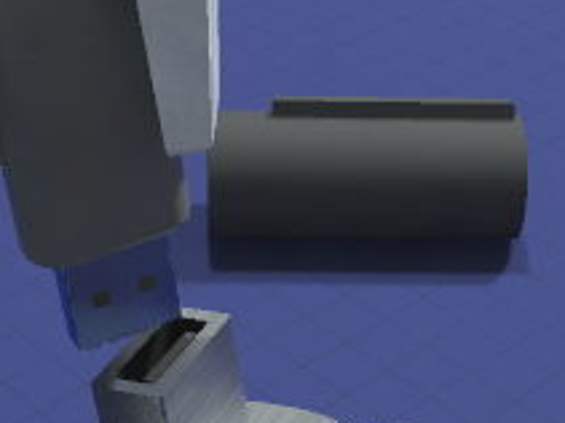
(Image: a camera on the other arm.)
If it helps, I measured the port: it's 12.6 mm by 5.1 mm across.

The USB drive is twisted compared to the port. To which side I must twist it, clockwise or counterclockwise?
Counterclockwise
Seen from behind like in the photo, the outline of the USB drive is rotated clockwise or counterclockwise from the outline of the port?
clockwise
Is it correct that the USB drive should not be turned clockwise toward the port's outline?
Yes
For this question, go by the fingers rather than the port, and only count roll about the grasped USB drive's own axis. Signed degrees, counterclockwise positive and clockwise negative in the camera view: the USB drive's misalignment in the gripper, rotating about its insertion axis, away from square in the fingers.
27°
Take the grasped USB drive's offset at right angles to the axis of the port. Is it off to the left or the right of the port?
left
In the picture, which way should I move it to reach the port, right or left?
right
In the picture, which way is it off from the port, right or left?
left
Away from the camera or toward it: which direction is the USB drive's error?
Away from the camera.
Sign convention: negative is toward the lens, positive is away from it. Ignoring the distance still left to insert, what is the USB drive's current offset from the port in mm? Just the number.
2.2
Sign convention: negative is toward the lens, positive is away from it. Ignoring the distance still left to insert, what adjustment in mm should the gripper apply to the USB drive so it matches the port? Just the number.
-2.2
